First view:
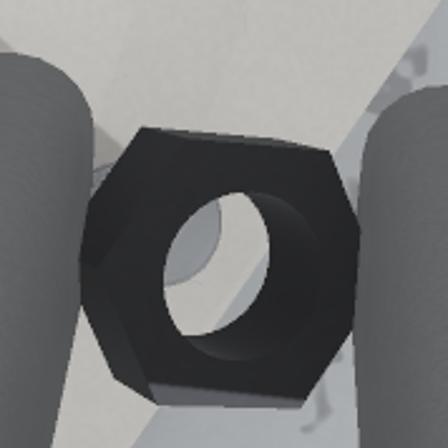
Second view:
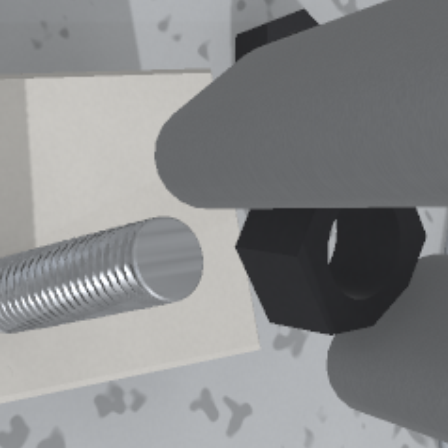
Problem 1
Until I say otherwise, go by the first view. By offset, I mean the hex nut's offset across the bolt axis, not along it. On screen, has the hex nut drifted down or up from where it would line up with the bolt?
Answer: Down
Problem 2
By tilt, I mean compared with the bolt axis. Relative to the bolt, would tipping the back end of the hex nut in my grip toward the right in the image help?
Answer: No
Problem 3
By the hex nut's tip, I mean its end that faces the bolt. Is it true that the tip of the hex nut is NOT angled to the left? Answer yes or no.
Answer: no
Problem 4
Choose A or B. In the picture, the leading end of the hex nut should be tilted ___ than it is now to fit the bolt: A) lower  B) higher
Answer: A
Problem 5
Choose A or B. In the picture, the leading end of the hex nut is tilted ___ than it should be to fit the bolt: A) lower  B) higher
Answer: B
